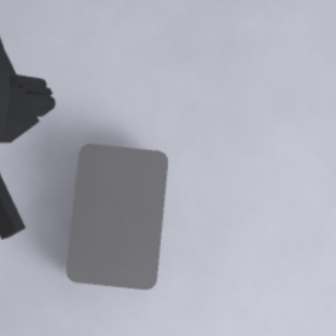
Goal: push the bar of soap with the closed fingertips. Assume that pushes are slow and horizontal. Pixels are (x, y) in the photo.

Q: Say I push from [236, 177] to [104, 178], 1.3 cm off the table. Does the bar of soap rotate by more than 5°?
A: Yes

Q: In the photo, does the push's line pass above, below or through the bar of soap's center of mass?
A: Above it

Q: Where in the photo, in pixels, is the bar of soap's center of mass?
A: [116, 217]

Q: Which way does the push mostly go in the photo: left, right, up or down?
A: left
